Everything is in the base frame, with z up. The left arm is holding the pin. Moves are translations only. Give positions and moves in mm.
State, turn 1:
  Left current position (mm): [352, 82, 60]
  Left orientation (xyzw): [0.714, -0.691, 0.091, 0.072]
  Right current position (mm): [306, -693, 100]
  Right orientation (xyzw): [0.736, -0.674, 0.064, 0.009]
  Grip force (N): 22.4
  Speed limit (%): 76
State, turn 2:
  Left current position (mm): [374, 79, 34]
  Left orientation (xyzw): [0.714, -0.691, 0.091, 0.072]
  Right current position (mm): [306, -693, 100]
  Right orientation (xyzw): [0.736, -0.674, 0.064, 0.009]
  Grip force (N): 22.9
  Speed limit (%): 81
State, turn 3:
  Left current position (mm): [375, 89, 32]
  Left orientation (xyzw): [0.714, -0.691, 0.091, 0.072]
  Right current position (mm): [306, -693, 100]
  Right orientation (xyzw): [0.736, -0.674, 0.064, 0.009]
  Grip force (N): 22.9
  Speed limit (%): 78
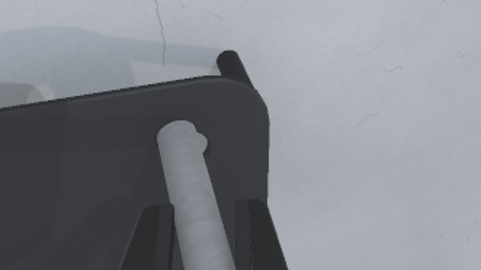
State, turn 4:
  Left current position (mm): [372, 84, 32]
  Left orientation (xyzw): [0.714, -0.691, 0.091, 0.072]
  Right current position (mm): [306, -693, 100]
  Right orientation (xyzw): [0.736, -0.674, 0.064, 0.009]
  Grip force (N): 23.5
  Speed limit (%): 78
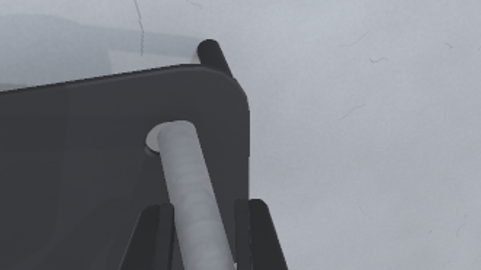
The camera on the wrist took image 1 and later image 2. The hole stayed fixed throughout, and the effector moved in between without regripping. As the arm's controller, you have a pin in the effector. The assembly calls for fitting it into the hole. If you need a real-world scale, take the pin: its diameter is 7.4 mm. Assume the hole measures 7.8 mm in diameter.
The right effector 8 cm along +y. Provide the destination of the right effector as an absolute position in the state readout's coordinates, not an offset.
[306, -613, 100]

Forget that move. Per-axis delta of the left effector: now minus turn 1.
[20, 2, -28]

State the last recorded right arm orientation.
[0.736, -0.674, 0.064, 0.009]

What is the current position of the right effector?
[306, -693, 100]

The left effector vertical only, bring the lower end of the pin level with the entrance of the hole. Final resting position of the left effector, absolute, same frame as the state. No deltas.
[372, 84, 31]
